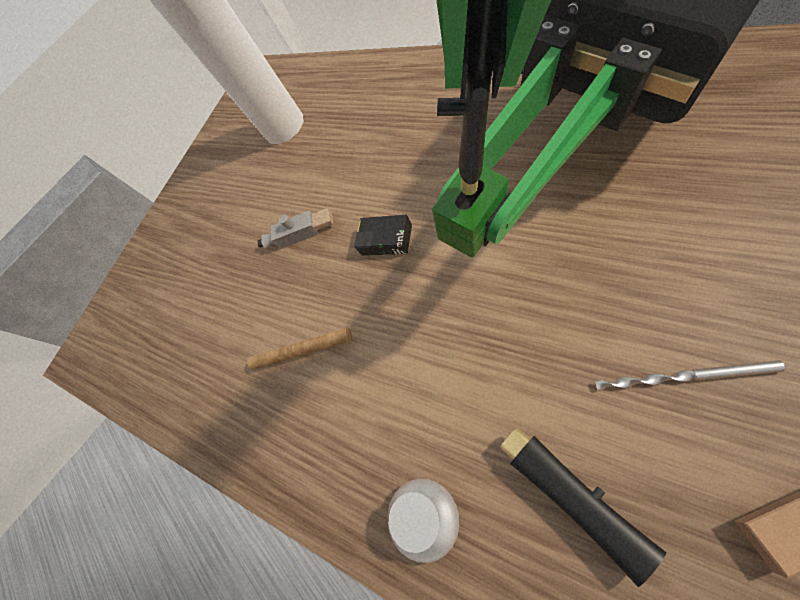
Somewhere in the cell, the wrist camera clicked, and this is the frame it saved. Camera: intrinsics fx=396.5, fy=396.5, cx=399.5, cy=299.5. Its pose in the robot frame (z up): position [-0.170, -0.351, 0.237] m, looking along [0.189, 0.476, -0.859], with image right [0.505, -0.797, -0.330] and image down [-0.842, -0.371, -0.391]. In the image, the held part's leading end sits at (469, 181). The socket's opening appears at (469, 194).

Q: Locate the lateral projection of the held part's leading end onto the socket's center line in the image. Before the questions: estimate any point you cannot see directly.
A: (469, 181)

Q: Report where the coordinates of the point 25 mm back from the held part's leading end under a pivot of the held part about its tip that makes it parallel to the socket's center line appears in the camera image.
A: (467, 129)

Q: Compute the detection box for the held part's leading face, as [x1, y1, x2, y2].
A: [461, 168, 476, 194]

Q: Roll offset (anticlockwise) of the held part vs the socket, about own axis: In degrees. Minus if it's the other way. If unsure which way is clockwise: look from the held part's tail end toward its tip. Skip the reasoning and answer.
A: 32.5

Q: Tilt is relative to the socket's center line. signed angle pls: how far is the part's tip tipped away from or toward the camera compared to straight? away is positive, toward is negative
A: -7.8°

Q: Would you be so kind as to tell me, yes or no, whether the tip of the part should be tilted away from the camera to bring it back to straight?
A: Yes

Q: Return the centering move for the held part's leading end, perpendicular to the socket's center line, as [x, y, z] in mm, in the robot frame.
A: [0.2, 0.0, 0.0]

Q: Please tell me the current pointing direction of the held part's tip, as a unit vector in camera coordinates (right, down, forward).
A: [0.09, 0.45, 0.89]

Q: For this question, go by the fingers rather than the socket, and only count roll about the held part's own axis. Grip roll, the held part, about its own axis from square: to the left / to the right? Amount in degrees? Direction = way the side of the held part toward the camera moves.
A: 0.0 degrees

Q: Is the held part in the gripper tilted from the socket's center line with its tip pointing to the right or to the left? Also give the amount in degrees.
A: 5.2 degrees left

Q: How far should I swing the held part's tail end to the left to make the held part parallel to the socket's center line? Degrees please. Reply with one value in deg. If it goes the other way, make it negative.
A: 5.2

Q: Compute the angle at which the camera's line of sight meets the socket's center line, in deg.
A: 33.4

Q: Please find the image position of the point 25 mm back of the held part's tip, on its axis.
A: (474, 120)

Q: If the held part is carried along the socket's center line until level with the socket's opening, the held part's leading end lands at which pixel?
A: (469, 194)

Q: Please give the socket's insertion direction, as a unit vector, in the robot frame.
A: [0.00, 0.18, -0.98]
